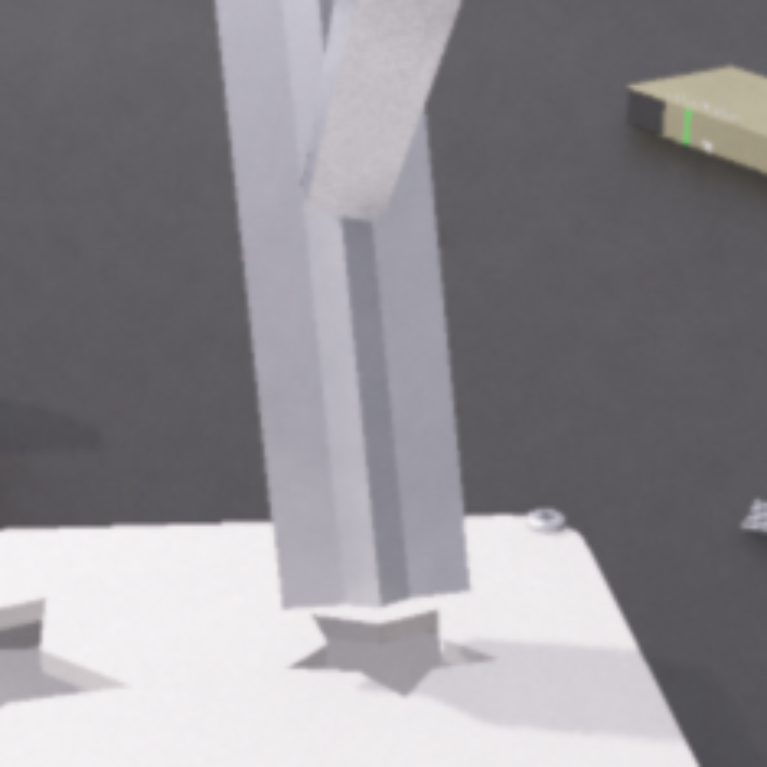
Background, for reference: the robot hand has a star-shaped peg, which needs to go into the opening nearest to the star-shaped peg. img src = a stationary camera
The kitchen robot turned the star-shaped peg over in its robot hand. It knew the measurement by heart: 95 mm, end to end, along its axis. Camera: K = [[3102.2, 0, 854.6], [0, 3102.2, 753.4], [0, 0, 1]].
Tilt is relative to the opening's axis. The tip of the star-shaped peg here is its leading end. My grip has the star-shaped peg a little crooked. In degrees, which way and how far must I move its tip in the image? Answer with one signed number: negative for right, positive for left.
7°

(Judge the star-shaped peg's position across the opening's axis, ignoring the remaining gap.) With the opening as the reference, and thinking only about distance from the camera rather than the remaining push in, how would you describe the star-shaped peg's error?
Closer to the camera than the target

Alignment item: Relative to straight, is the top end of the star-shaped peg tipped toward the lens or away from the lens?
The top end is tipped 18° away from the lens.

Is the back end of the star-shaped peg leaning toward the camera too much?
No

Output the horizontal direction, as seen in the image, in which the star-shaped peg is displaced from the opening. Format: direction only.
left
